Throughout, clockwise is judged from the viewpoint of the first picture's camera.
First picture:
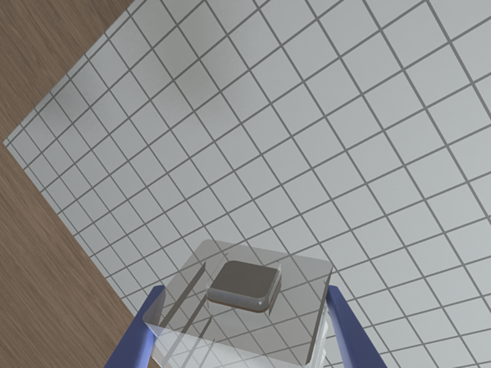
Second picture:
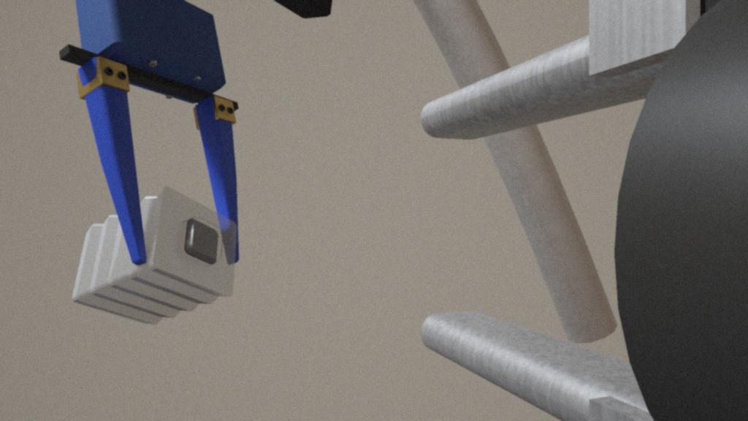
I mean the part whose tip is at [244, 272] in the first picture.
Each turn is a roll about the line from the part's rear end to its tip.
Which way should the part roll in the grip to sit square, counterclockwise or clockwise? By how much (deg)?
counterclockwise, 20°
